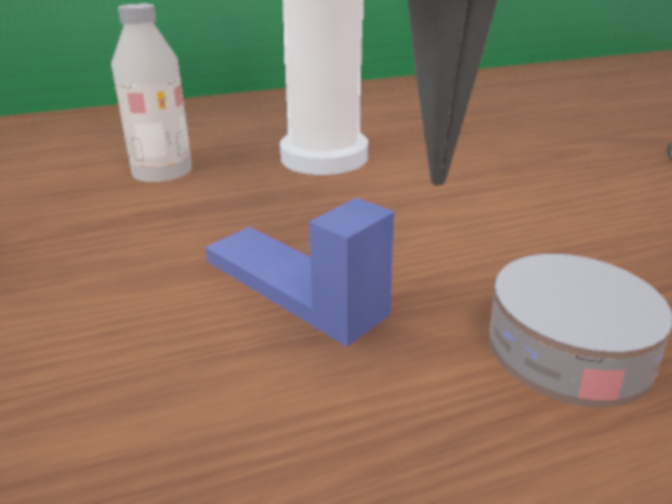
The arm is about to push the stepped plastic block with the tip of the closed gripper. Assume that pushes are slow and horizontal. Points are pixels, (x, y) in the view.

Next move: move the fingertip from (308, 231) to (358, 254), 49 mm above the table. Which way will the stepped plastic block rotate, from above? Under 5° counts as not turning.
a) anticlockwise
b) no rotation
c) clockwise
b
